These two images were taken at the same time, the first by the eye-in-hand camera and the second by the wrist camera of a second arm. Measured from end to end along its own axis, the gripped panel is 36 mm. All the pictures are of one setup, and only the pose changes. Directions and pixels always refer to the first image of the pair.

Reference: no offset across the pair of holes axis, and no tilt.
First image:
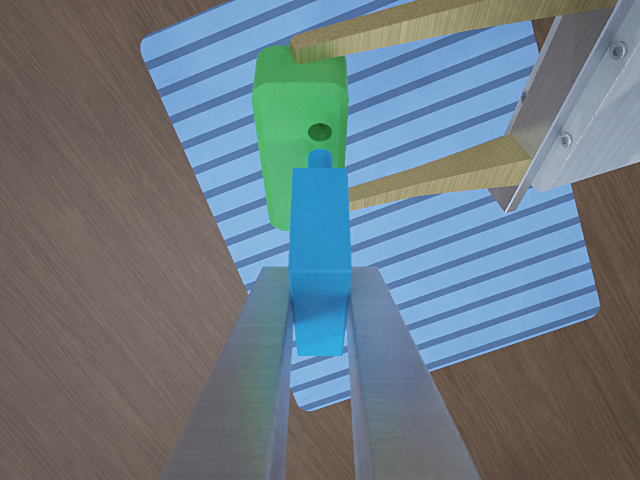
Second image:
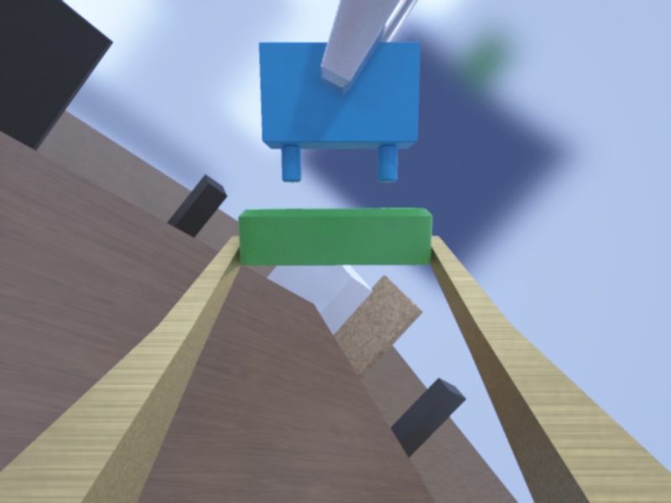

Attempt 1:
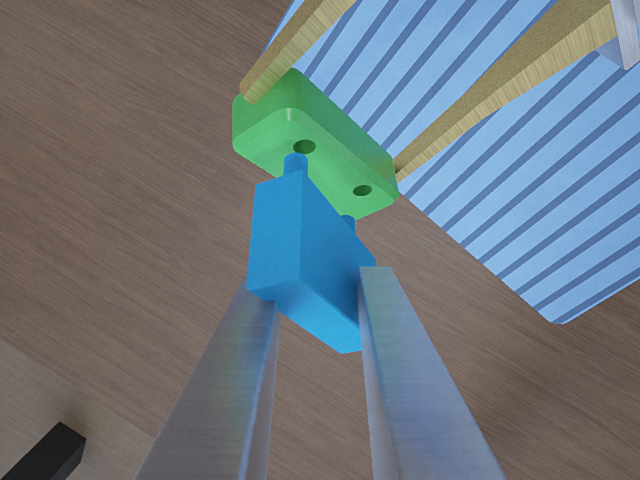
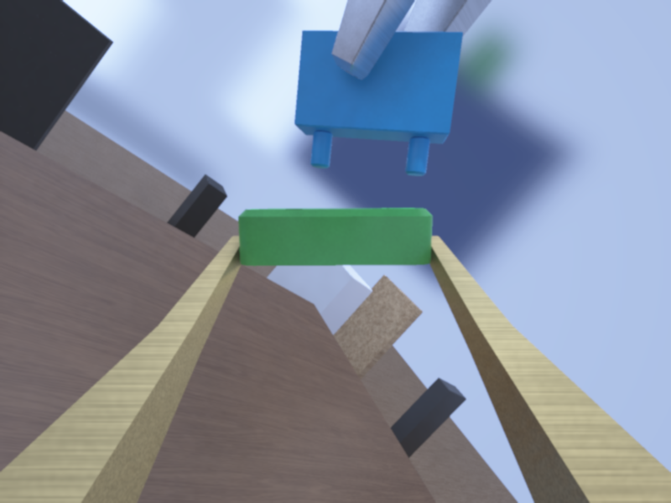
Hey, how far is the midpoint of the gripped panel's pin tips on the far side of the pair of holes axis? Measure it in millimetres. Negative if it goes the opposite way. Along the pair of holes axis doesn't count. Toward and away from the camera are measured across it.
-6.7
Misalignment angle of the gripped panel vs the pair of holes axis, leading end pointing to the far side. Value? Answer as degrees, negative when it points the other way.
4
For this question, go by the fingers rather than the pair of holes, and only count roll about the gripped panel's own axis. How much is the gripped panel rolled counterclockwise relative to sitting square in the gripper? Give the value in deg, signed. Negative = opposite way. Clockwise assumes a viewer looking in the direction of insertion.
27
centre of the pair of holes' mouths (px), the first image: (335, 170)
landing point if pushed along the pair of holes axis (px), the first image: (319, 157)
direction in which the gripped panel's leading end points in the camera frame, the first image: [0.00, -0.85, 0.53]

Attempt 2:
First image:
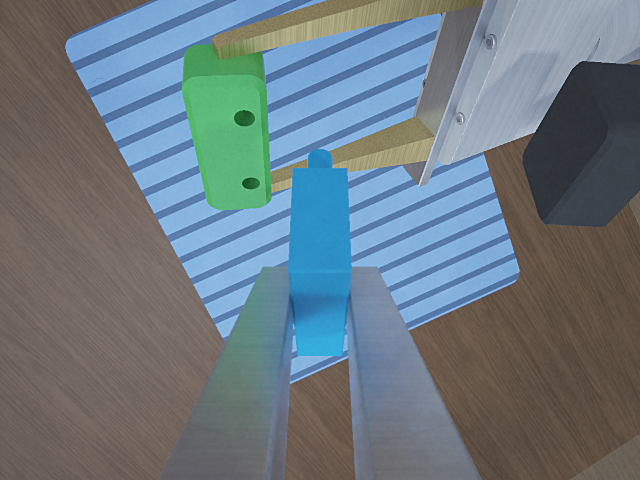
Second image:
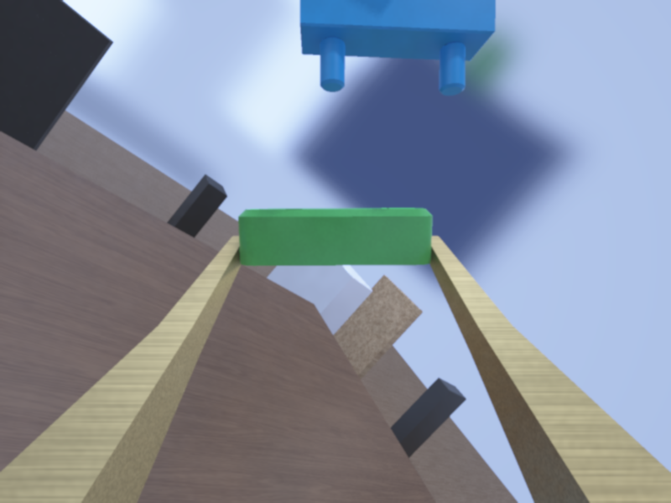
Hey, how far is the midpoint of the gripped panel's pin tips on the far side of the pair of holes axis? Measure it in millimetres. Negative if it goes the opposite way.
-11.0
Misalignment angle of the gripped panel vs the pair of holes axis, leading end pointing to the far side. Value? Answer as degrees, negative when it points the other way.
1
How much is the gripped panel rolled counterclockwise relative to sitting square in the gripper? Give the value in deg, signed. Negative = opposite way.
0
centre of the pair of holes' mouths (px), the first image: (248, 153)
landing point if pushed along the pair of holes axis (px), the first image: (308, 121)
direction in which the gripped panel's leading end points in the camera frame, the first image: [0.00, -0.83, 0.57]

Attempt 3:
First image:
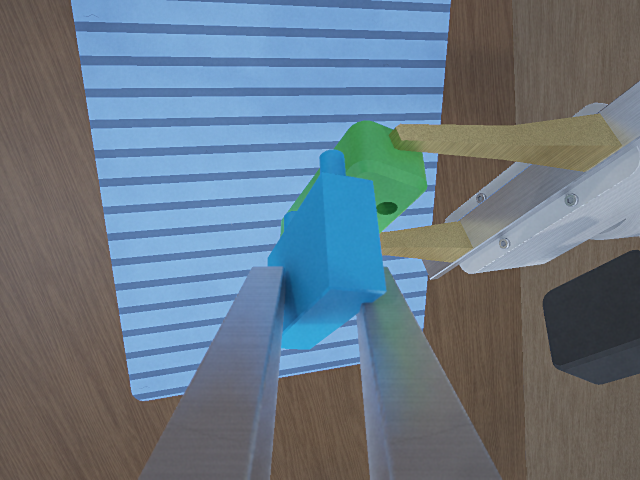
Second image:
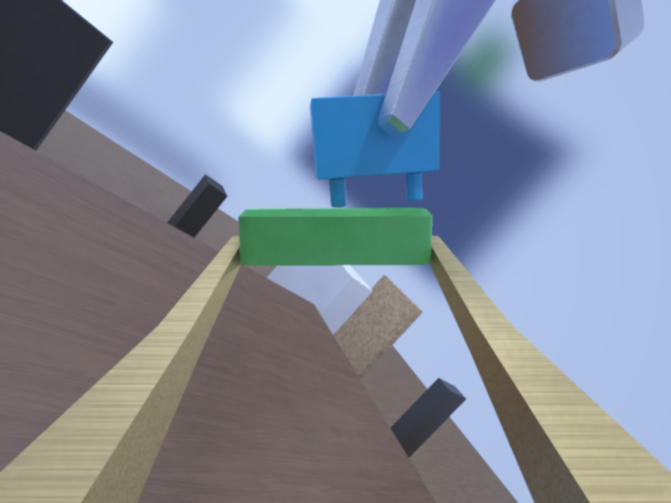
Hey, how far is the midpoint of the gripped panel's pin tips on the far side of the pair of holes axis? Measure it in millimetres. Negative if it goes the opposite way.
-23.5
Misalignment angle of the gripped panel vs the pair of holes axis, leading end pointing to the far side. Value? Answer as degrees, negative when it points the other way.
-6
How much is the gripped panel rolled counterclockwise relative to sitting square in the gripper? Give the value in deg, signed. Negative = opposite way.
-21
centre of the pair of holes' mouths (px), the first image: (360, 233)
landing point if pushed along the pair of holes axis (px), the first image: (311, 183)
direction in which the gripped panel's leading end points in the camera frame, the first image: [-0.05, -0.89, 0.45]

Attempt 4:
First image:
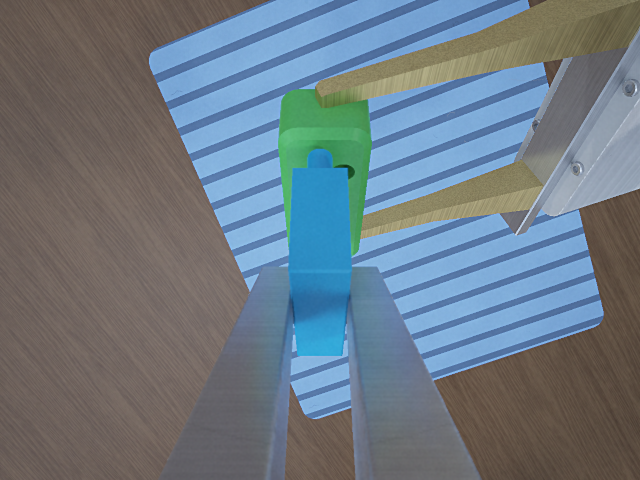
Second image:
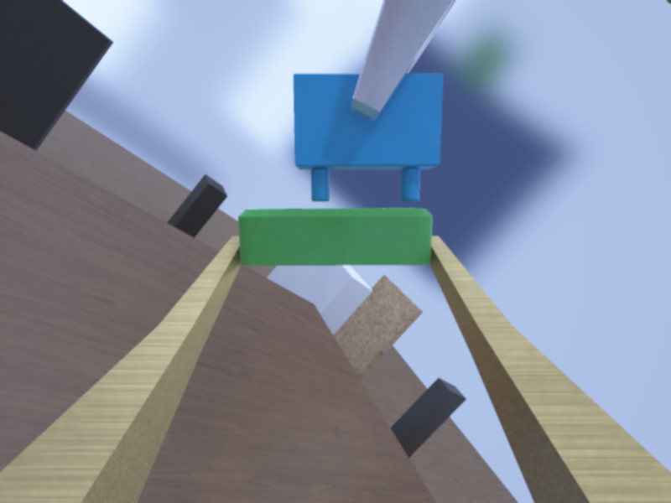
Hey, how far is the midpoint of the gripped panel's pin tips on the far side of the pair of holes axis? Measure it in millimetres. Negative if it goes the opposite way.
-8.4
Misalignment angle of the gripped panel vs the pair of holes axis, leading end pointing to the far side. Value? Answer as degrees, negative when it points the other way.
0
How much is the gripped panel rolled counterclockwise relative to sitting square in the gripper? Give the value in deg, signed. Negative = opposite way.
0
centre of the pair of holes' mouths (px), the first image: (340, 207)
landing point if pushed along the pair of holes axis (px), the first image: (319, 187)
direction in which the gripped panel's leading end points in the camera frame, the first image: [0.00, -0.83, 0.57]
